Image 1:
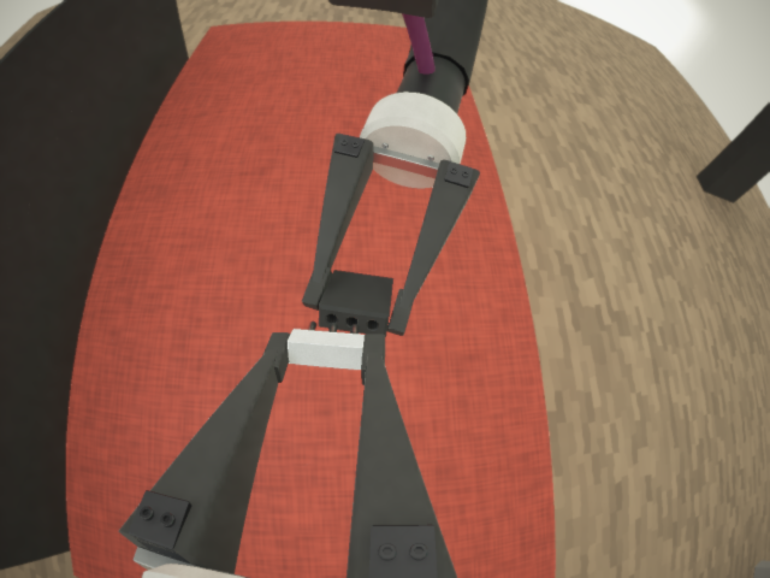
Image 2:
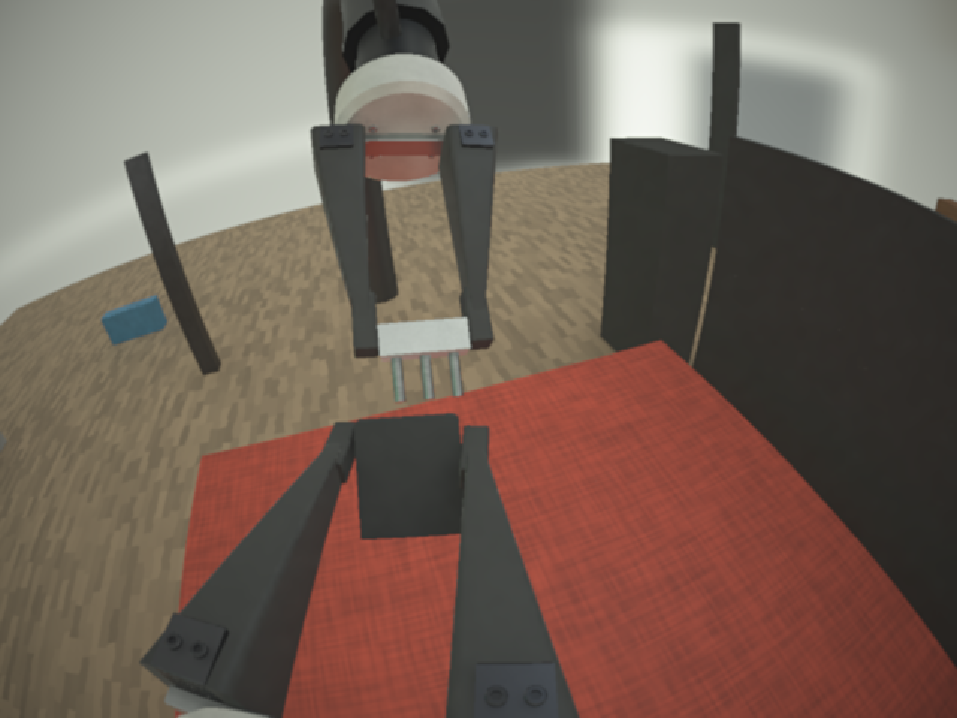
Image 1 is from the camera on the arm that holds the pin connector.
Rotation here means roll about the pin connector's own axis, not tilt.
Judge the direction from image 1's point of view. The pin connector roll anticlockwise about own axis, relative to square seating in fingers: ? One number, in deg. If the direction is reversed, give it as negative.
-4.1

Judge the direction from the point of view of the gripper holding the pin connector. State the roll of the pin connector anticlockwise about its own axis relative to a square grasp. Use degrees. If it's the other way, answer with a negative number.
-4.1
